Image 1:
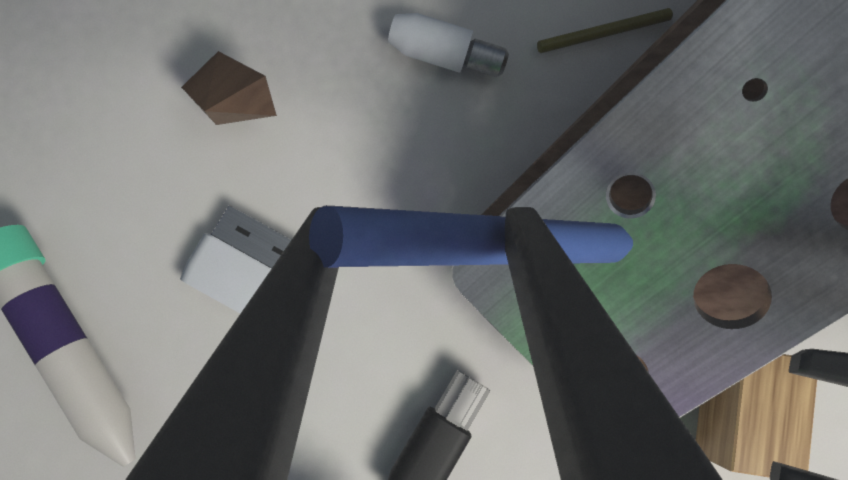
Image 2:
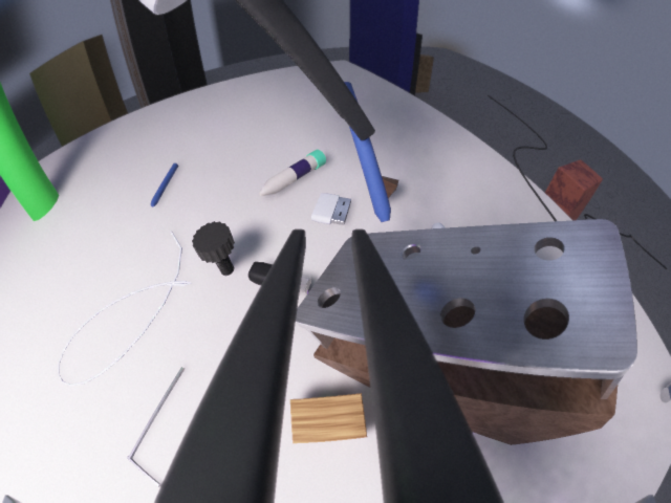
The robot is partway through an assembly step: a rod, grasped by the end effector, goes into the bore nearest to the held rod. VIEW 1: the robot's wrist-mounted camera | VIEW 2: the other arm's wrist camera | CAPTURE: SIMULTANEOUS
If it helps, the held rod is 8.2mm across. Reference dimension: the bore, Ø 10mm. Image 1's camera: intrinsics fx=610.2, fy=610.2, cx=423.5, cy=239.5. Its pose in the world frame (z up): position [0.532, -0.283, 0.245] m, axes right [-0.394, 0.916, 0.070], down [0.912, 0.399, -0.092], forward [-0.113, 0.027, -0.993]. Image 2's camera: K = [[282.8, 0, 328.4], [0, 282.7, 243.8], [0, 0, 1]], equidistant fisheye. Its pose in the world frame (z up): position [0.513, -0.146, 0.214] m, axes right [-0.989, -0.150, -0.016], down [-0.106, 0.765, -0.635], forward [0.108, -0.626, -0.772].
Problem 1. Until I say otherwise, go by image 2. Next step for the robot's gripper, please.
Tilt the rod's back end 11 deg to the left and 31 deg toward the viewer, pivoting on its tip. Shift the rod 5 mm to the right. Then slide it straight in.
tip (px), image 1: [623, 243]
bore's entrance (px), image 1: [630, 195]
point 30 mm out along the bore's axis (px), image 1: [625, 232]
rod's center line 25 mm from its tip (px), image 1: [552, 241]
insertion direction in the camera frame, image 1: [0.33, -0.31, 0.89]
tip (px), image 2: [385, 221]
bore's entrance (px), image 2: [410, 251]
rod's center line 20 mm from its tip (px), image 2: [374, 181]
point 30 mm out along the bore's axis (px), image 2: [388, 204]
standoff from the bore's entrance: 23 mm
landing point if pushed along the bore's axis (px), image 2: [402, 255]
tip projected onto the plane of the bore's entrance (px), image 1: [627, 214]
